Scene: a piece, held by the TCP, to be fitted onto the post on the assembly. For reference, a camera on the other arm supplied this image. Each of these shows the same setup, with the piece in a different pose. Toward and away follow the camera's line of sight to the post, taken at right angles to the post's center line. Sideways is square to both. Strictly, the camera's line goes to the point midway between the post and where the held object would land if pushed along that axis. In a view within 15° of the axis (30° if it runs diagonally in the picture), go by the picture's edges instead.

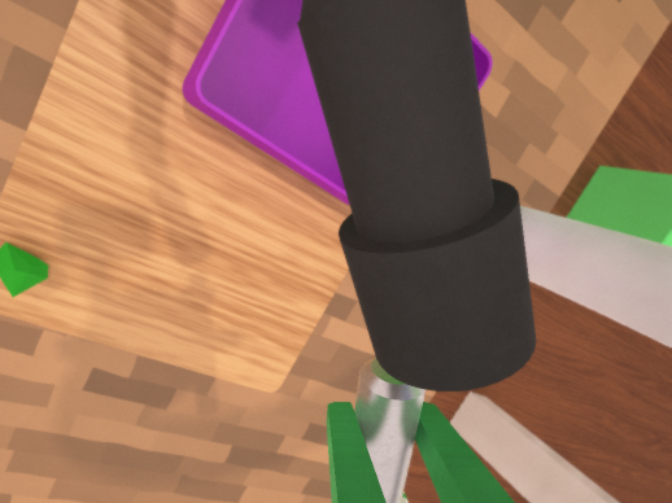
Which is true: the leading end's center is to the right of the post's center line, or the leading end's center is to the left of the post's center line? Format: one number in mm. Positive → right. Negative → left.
+7.9

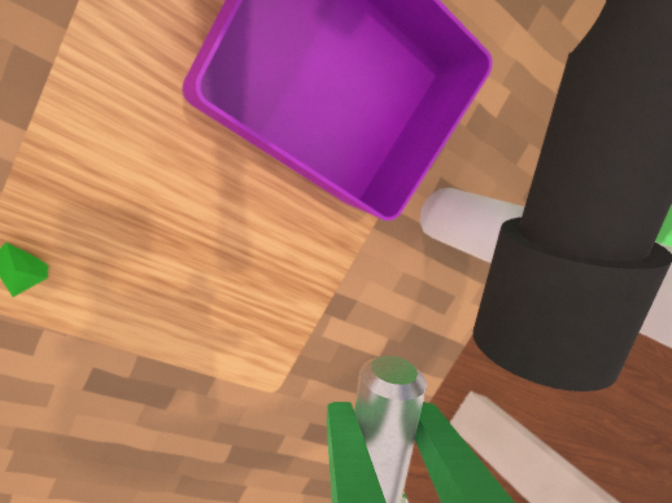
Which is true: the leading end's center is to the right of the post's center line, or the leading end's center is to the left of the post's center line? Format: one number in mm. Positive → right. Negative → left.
+23.5

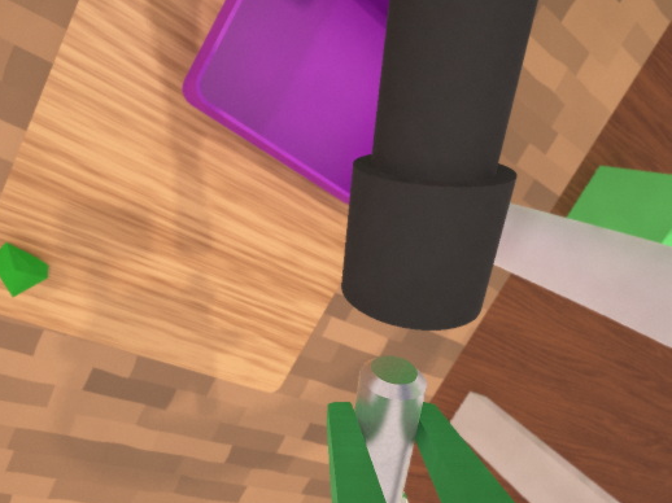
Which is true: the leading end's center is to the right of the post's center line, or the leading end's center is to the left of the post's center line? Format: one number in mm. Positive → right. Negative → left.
+0.2

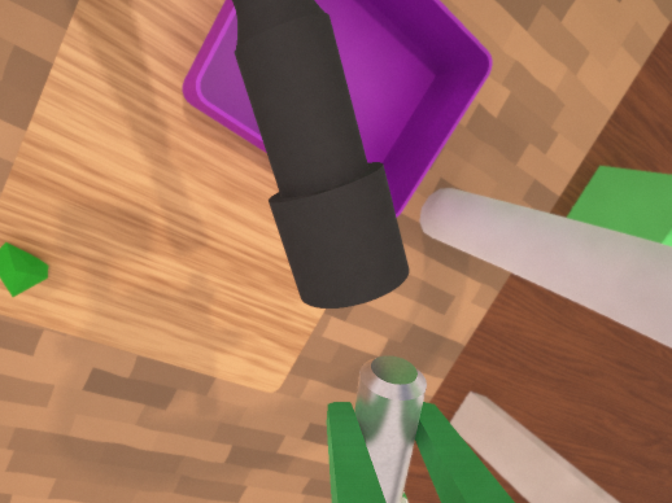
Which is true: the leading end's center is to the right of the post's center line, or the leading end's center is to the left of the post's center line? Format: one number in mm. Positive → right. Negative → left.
-10.4

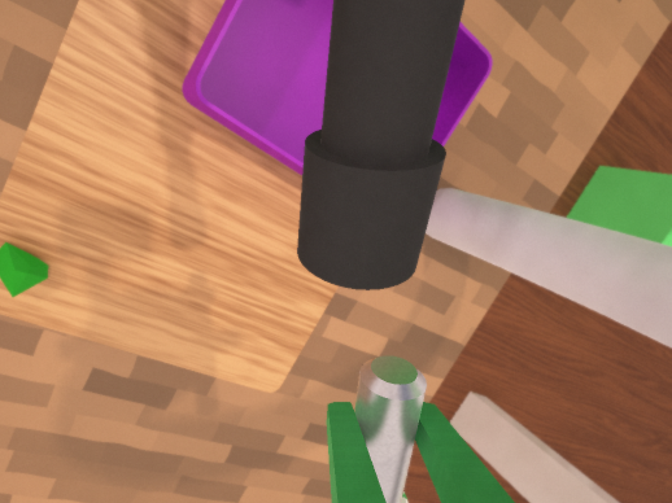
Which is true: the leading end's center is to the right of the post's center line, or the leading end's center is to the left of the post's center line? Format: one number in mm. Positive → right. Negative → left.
-10.4

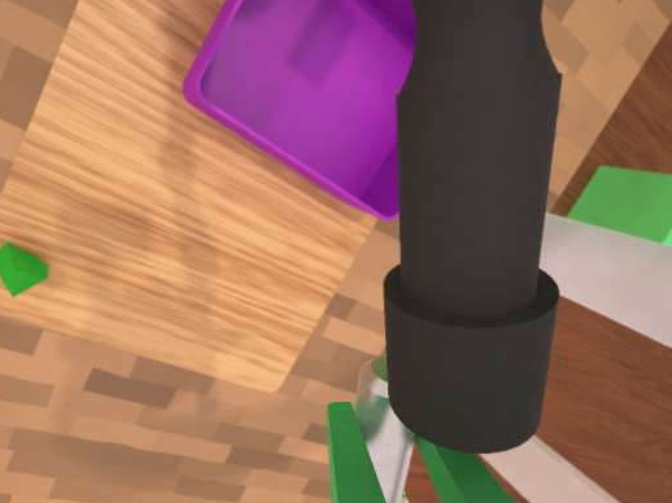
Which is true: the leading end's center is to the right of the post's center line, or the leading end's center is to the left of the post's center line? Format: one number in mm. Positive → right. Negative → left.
+11.9

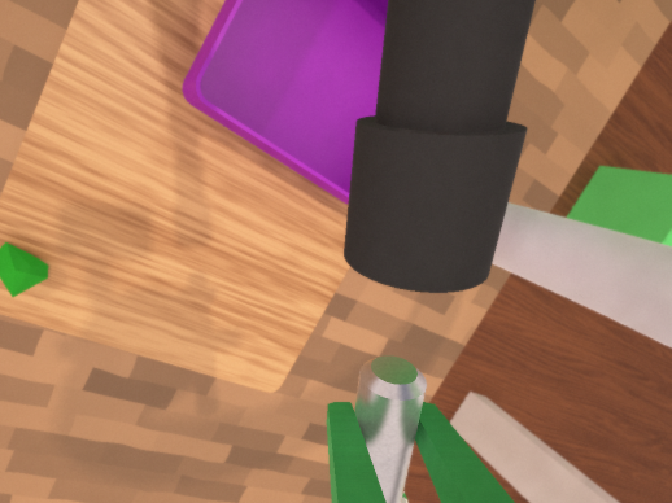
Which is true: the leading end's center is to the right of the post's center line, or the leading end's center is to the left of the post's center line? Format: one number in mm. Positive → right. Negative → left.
0.0

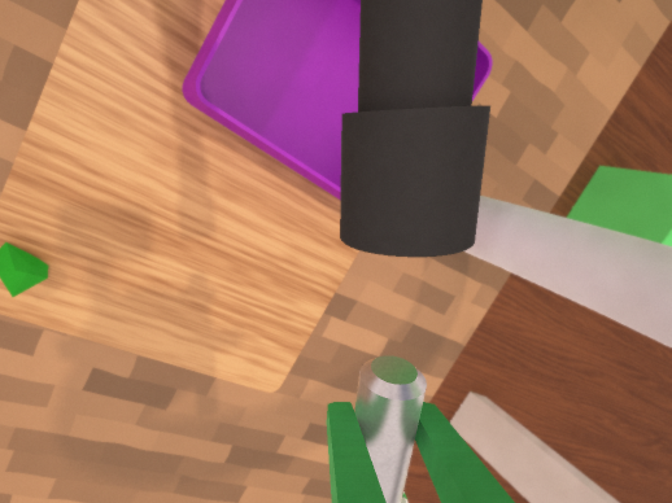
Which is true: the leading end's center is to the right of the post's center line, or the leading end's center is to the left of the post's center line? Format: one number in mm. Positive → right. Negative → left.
-2.1
